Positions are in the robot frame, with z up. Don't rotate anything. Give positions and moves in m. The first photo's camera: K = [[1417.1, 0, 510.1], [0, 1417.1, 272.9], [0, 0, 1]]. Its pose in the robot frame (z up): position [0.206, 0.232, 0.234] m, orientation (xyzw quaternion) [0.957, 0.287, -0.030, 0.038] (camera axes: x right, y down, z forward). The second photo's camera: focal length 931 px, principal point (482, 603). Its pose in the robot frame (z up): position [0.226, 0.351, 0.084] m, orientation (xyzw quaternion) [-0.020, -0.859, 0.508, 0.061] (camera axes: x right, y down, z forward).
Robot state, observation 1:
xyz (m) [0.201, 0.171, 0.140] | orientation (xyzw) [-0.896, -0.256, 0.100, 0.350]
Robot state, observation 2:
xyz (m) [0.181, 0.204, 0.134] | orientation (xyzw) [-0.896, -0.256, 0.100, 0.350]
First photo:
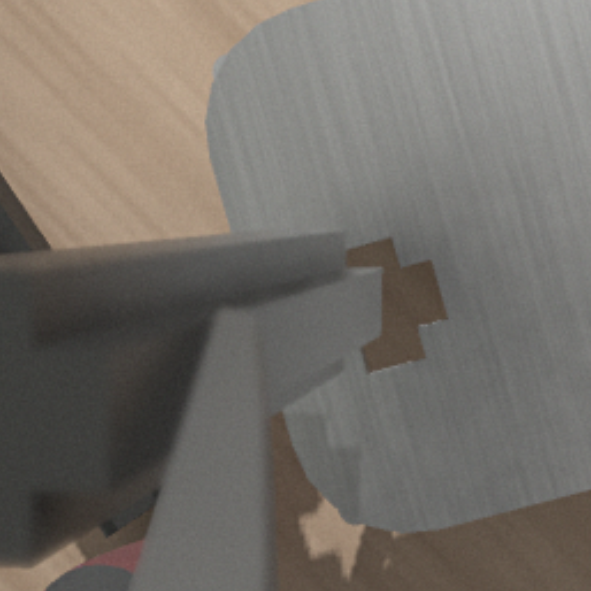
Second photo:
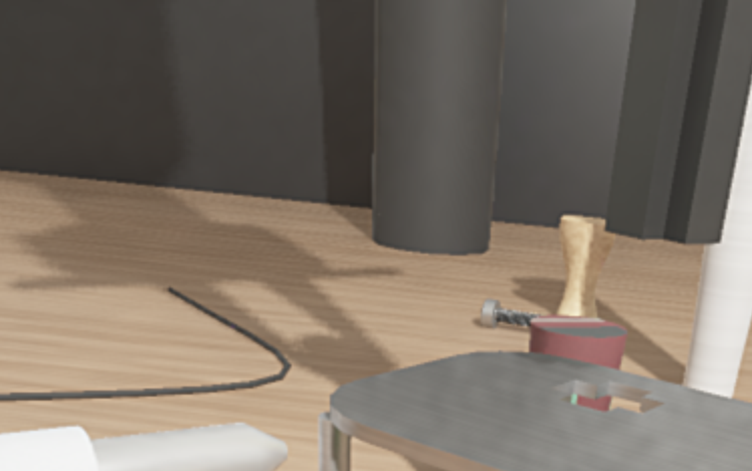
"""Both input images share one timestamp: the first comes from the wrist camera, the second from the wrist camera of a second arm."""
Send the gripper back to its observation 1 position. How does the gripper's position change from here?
[0.020, -0.033, 0.006]
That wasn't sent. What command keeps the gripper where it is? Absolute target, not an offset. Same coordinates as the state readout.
[0.181, 0.204, 0.134]
